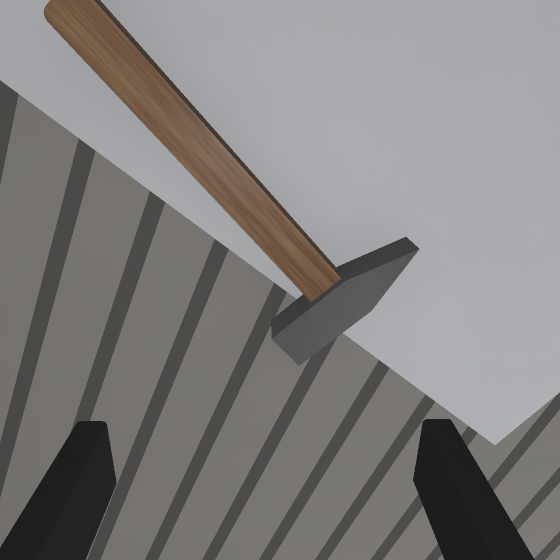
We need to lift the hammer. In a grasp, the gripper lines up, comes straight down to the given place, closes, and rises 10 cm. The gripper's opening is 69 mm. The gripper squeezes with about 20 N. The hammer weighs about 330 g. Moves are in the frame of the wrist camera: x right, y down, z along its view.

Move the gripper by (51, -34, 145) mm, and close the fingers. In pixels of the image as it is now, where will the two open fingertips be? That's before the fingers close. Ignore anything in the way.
(303, 289) and (424, 289)

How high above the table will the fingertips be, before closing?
6 mm

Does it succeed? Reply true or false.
false

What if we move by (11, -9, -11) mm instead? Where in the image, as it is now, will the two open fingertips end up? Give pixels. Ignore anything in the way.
(147, 432) and (488, 429)

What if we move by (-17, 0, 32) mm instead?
(98, 409) and (327, 408)

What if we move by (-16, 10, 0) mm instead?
(42, 498) and (348, 494)

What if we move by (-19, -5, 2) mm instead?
(34, 428) and (333, 426)
